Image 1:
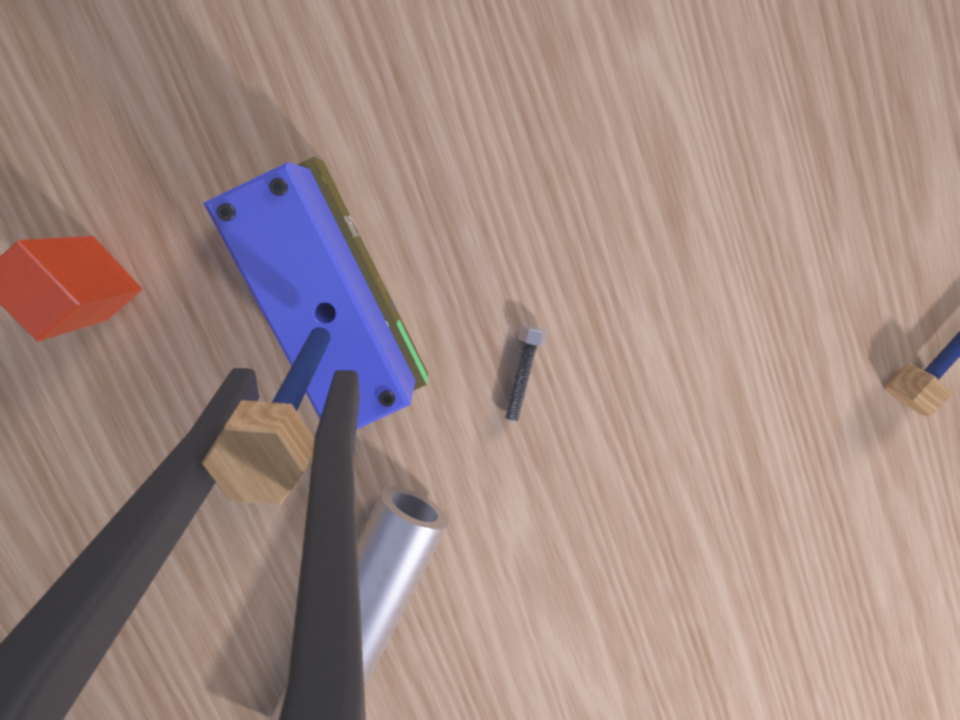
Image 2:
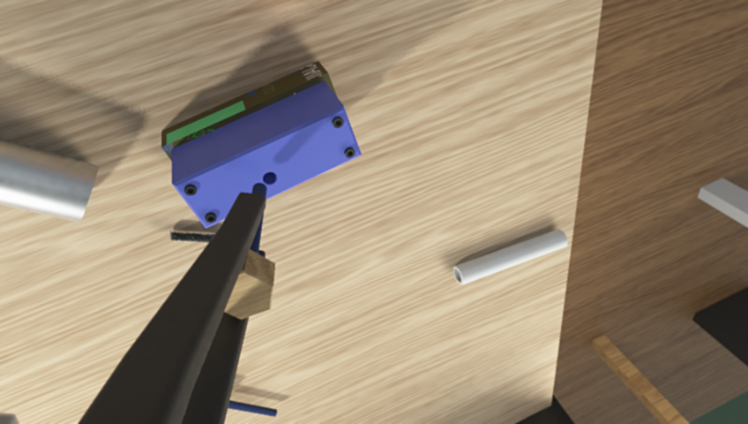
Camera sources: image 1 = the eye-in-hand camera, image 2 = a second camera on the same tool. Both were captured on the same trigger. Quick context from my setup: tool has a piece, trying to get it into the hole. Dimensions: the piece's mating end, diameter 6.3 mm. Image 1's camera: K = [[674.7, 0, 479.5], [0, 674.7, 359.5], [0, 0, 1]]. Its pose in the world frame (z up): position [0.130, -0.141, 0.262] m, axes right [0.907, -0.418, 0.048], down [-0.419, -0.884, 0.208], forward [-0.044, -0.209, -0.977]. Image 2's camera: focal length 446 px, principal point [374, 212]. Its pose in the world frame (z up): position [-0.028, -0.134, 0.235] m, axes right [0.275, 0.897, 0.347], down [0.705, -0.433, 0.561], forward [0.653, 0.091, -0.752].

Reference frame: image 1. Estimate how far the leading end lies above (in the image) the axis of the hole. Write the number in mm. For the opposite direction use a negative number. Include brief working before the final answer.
Leading end at [320, 336], hole at [324, 313]
Gap along the axis ≈ 8.6 mm
Pushed straight in, it lands at [325, 332]
Its miss has a component of 19.0 px toward the bottom of the picture
Scale that way ≈ 3.19 px/mm
Offset = 19.0 / 3.19 = 6.0 mm
Answer: -6.0
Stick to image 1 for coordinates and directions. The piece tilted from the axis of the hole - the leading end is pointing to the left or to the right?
Right
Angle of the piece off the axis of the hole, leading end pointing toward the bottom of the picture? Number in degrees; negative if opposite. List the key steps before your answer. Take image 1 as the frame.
Leading end at [320, 336]
50 mm back along its center line: [276, 421]
If it were straight, that would be at [279, 375]
The difference has a component of 47.5 px toward the bottom of the picture
At about 4.23 px/mm, that's 47.5 / 4.23 = 11.2 mm
Its rear end leans asin(11.2 / 50) = 13° that way, so its leading end points toward the top of the picture
Answer: -13
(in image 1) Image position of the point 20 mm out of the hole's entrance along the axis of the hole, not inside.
[312, 323]
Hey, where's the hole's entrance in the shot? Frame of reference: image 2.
[270, 178]
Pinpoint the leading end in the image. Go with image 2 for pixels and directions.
[259, 188]
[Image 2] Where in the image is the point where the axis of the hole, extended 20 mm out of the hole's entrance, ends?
[277, 201]
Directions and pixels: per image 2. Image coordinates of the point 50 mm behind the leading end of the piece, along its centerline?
[248, 259]
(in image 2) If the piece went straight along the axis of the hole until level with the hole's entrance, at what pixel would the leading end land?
[256, 179]
